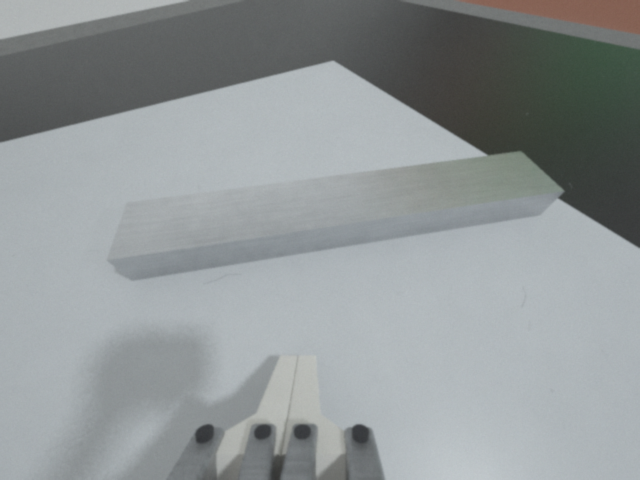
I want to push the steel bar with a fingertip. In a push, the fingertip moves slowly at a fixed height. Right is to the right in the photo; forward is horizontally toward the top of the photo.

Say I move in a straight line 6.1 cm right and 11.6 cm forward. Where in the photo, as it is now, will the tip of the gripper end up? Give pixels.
(393, 187)

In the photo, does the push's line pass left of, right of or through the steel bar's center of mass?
Right of it

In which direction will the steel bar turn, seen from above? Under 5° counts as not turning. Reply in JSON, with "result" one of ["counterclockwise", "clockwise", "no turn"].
{"result": "counterclockwise"}
